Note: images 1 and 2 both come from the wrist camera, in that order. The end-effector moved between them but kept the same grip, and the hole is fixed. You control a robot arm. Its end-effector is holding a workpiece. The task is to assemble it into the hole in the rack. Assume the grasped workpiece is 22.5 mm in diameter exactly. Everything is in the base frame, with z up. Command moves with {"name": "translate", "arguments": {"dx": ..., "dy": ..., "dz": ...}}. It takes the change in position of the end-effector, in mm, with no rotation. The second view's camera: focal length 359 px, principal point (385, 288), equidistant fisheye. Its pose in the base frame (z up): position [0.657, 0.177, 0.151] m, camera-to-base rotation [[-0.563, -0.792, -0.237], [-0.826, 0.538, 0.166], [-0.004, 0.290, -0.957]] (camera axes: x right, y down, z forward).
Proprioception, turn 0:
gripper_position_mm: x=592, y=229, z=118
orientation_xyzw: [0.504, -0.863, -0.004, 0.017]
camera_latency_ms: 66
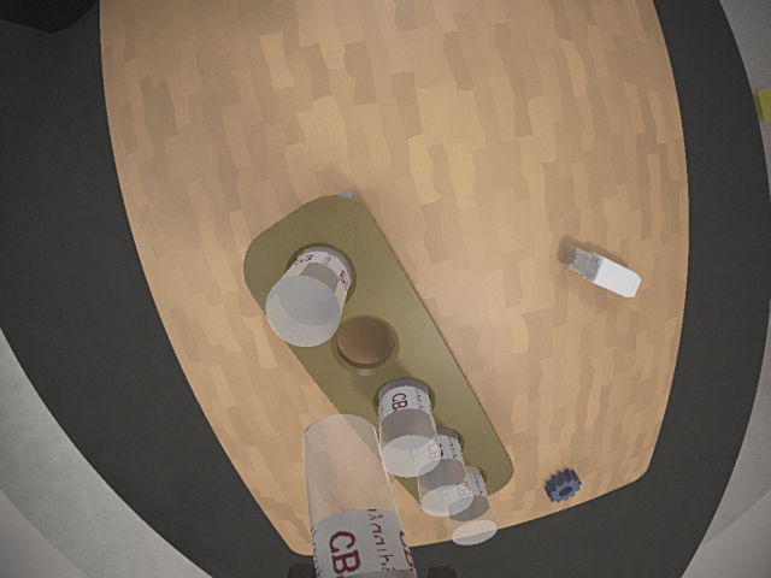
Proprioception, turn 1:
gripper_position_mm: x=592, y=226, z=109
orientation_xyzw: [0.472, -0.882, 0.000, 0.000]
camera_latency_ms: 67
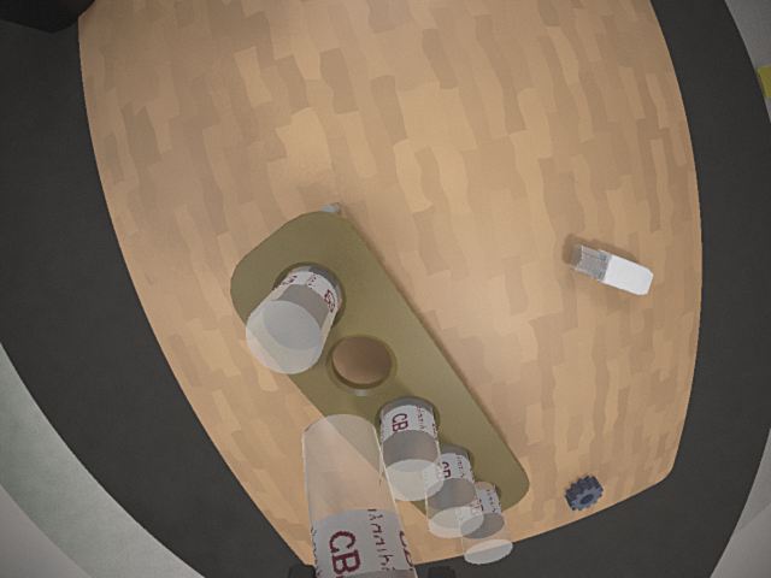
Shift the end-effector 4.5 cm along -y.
{"name": "translate", "arguments": {"dx": 0, "dy": -45, "dz": 0}}
